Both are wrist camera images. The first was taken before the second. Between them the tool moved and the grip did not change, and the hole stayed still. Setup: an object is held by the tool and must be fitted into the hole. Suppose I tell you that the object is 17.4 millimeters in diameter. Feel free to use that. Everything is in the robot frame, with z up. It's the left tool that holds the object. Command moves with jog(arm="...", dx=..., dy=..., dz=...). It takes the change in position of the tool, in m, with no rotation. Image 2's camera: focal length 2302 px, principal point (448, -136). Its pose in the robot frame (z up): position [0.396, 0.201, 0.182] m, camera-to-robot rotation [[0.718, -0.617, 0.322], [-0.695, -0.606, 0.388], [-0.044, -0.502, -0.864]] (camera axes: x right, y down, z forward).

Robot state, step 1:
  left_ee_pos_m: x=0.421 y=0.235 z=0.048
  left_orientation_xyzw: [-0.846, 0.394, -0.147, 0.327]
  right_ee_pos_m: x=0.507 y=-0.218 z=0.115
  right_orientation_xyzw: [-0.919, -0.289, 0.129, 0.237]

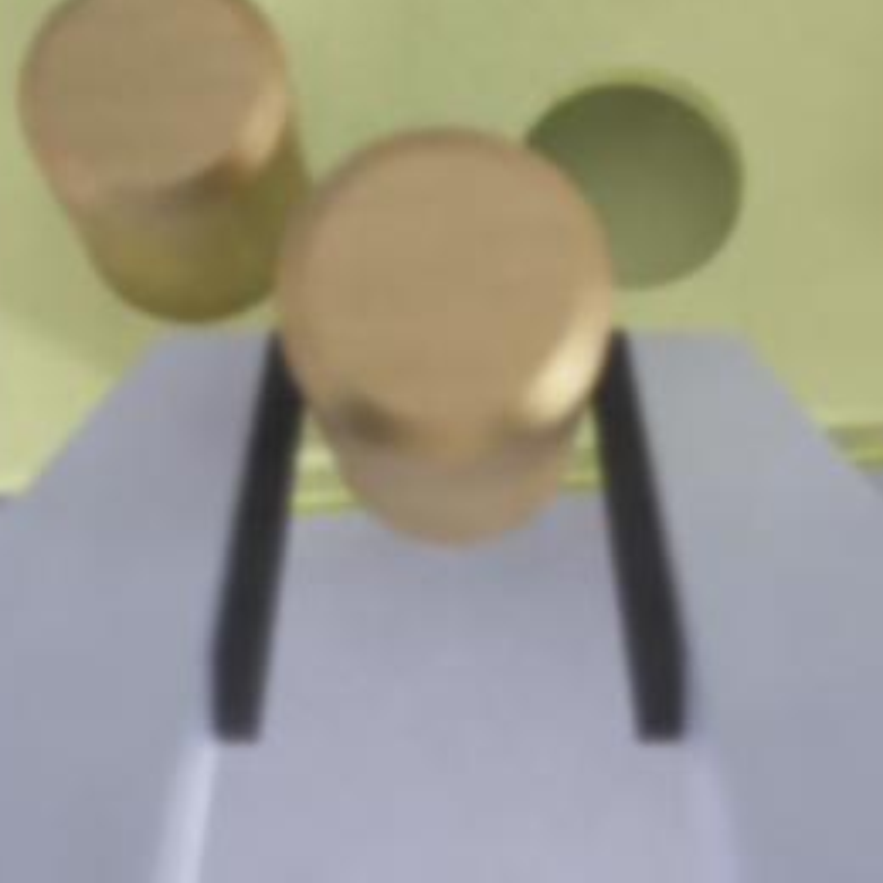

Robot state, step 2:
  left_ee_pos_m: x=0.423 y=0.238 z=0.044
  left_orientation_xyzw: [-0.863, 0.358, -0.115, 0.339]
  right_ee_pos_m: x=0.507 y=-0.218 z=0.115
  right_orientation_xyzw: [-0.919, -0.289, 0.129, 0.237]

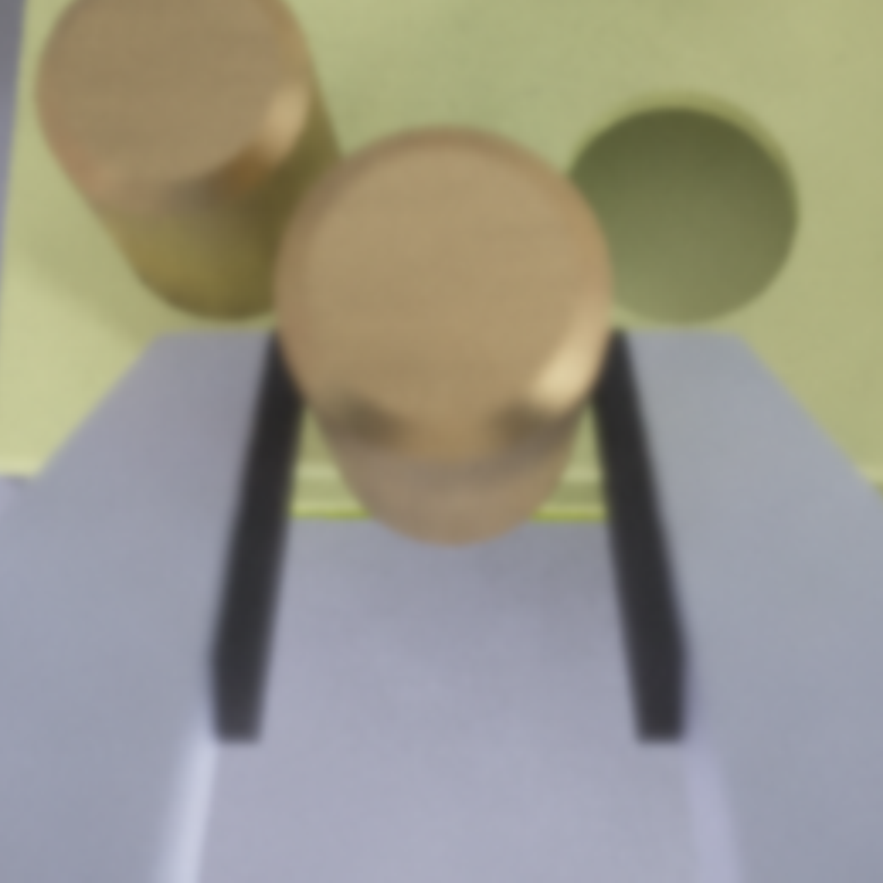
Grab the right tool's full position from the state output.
x=0.507 y=-0.218 z=0.115

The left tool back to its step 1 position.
jog(arm="left", dx=-0.002, dy=-0.003, dz=0.004)

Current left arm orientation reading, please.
[-0.863, 0.358, -0.115, 0.339]
